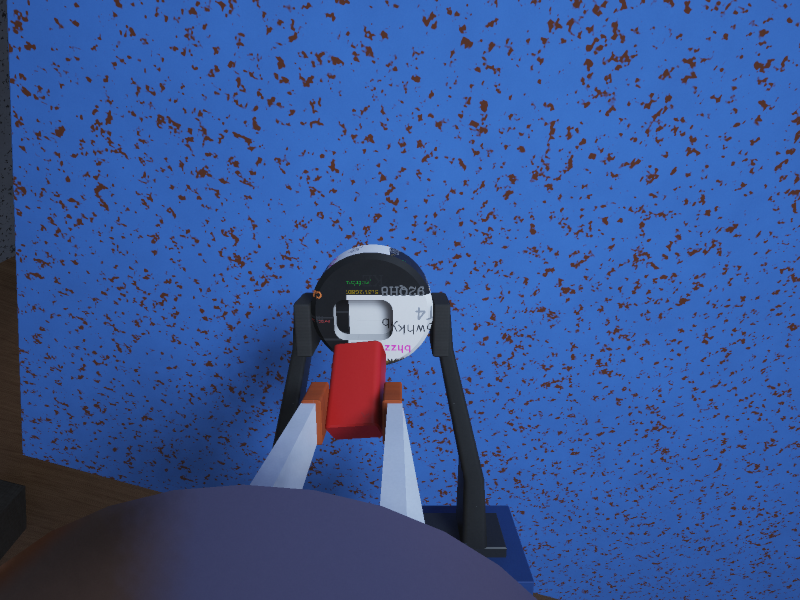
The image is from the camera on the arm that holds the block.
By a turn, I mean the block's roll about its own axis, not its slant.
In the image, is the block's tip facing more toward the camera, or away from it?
Away
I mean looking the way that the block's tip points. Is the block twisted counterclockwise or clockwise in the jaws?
Counterclockwise
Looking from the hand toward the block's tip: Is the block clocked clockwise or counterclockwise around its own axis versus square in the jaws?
Counterclockwise
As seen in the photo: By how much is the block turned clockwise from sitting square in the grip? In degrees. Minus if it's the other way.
-9.8
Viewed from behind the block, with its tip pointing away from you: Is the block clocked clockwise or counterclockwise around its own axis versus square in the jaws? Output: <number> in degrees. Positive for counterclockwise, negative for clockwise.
9.8
